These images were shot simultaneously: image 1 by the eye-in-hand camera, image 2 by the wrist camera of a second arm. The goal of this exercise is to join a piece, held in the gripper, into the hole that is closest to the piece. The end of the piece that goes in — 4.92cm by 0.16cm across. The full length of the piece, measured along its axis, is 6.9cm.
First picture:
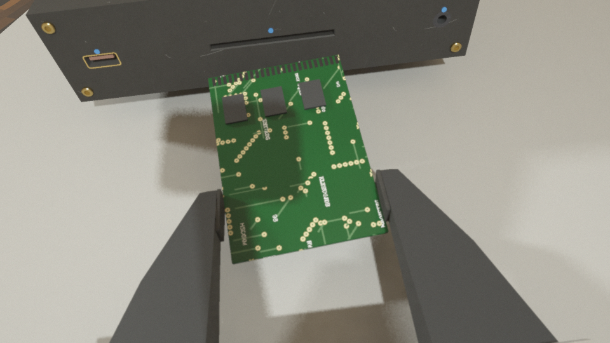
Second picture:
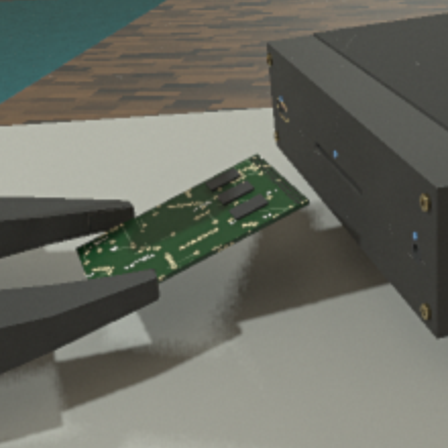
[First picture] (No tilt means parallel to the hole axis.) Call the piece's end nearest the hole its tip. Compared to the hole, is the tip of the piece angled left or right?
Left.
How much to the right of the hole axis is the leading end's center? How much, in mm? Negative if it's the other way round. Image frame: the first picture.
-0.2
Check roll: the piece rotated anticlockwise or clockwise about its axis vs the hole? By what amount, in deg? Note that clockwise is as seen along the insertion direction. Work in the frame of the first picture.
0 deg
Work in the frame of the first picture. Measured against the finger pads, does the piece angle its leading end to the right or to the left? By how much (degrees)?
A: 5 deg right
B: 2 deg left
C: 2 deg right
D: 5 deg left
D
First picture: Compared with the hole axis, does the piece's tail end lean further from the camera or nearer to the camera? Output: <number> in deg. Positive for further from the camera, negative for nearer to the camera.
16
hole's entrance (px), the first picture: (272,40)
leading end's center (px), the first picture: (273,67)
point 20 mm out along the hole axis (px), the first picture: (274,70)
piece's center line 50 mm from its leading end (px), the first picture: (299,190)
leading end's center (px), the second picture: (282,176)
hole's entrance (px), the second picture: (336,167)
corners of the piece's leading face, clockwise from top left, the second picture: (258,153), (308,198), (310,203), (259,157)
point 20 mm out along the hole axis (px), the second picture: (276,177)
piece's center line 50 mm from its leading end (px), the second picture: (142,250)
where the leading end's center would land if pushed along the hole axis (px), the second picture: (336,167)
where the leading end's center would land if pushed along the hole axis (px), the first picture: (271,40)
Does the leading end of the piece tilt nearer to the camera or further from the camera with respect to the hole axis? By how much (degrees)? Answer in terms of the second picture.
nearer, 1 deg
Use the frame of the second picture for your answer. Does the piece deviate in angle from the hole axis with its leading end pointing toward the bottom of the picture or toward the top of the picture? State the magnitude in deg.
up, 17 deg
